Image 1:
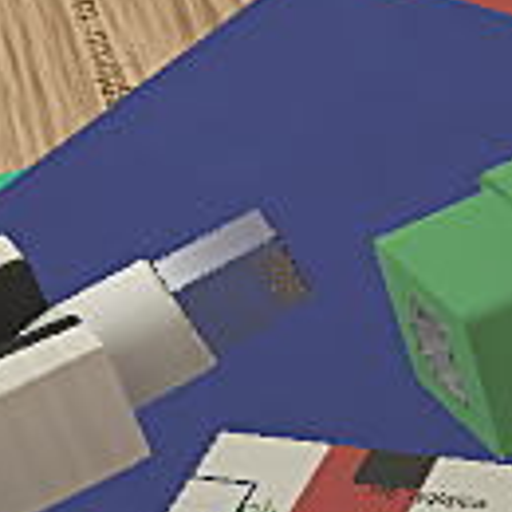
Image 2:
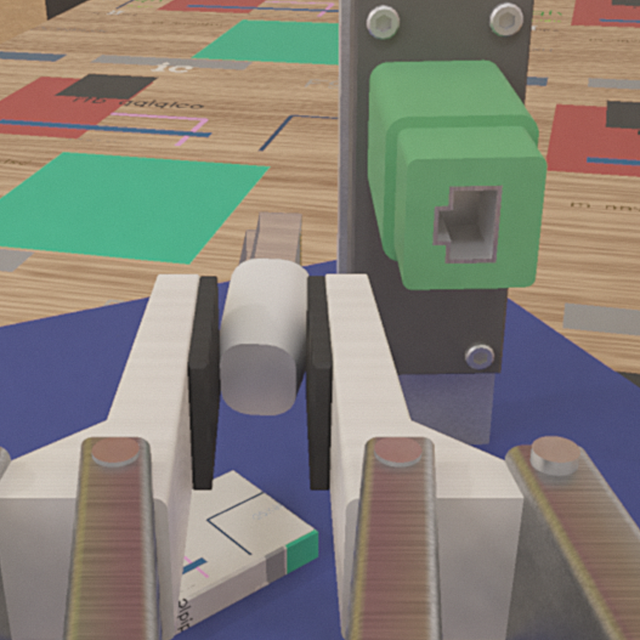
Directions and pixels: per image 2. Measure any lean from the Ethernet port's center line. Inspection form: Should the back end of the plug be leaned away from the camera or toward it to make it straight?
The back end should be leaned 8° toward the camera.
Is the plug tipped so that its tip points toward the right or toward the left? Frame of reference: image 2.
Its tip points toward the right.
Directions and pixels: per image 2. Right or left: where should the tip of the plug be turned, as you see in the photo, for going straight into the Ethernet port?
left
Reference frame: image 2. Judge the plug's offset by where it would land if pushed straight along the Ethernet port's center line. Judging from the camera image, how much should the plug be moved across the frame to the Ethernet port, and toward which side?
31 mm toward the right
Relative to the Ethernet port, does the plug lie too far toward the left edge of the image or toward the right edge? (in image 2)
It lies too far toward the left edge.
